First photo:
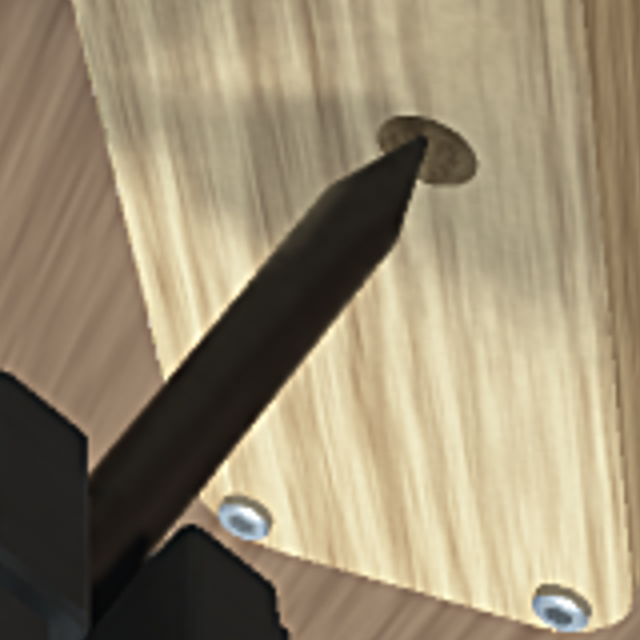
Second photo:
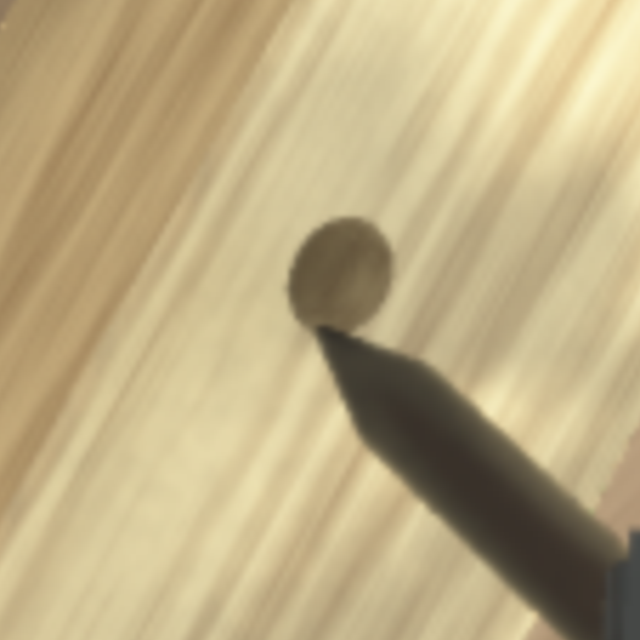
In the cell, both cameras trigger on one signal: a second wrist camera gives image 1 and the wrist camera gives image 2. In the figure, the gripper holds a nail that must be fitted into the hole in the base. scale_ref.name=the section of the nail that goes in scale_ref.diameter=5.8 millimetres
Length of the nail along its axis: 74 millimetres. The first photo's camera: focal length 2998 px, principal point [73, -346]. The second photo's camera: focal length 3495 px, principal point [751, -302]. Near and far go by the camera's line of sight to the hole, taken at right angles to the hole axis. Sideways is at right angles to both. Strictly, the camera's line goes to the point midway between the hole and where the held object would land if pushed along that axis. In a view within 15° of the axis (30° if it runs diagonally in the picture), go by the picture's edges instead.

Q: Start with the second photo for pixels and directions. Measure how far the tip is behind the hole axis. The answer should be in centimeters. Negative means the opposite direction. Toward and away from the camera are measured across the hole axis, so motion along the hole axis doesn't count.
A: -0.1
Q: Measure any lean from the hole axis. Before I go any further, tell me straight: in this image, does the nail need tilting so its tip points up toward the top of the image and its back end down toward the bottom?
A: No
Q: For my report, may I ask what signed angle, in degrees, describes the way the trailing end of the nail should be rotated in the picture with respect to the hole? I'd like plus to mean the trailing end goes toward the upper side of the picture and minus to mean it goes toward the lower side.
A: +10°
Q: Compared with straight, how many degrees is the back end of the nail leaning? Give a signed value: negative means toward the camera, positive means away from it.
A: +9°
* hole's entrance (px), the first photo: [427, 151]
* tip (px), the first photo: [423, 139]
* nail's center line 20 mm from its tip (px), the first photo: [272, 326]
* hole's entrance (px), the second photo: [340, 276]
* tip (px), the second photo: [320, 330]
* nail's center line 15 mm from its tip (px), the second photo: [459, 464]
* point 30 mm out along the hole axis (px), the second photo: [632, 434]
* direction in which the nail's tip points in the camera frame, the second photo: [-0.60, -0.36, 0.72]
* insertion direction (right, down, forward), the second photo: [-0.60, -0.14, 0.79]
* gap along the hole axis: 0.2 cm
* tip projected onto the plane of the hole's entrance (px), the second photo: [306, 323]
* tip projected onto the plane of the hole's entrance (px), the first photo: [431, 121]
